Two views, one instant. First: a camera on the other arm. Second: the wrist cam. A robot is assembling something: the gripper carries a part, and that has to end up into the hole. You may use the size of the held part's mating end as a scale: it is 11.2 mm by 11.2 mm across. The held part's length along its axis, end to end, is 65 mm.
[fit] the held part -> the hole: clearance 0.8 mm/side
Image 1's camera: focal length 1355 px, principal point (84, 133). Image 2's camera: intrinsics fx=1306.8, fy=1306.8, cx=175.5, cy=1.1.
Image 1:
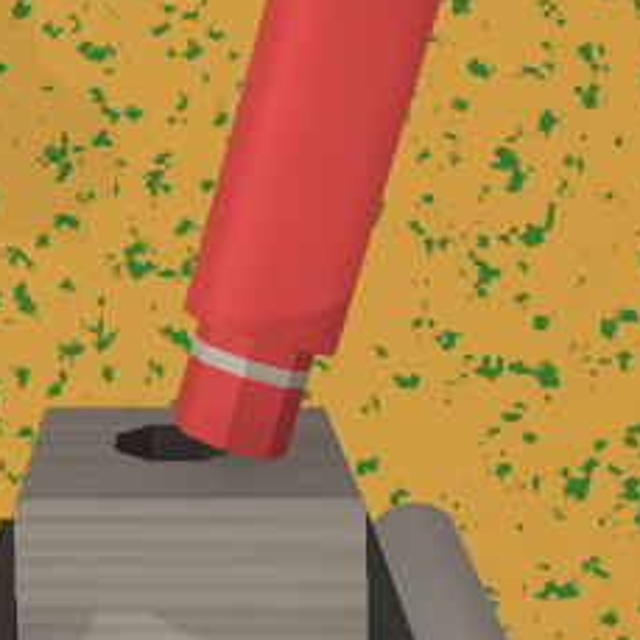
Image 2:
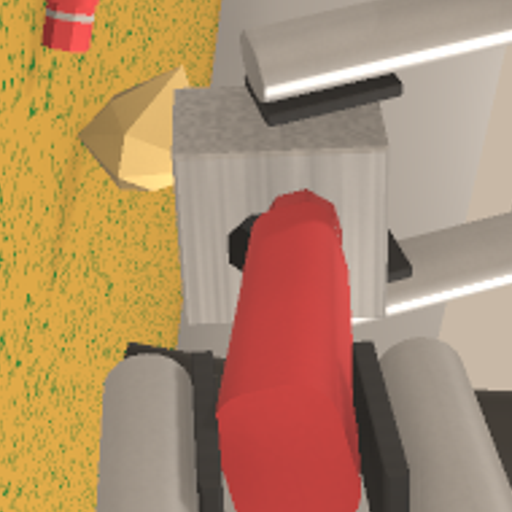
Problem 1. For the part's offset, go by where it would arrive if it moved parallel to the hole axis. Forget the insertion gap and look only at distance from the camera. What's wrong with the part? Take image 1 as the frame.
Too close to the camera.
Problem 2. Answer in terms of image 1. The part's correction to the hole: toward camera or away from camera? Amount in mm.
Away from camera, 5 mm.
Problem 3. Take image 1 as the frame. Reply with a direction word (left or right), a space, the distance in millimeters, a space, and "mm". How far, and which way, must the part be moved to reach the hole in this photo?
left 5 mm
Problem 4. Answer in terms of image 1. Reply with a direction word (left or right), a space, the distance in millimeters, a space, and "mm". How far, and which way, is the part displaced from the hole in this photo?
right 5 mm
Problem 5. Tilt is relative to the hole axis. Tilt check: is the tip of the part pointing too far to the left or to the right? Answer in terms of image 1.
left
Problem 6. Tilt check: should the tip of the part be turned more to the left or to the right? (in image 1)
right
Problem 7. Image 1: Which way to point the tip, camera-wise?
Away from the camera.
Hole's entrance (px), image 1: (176, 442)
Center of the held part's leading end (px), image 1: (227, 439)
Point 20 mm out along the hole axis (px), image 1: (173, 253)
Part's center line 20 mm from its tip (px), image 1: (281, 249)
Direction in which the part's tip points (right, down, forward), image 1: [-0.27, 0.96, 0.01]
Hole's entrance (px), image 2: (270, 247)
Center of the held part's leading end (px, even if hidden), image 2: (301, 225)
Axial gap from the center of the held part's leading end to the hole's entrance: 2 mm
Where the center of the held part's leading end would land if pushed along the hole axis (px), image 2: (301, 218)
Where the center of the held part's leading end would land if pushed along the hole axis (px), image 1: (227, 456)
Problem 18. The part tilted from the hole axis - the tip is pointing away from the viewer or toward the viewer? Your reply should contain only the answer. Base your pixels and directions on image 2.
Away
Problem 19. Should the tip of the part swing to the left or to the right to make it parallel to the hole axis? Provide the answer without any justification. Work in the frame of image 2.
Left
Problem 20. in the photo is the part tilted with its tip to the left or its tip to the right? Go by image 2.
right
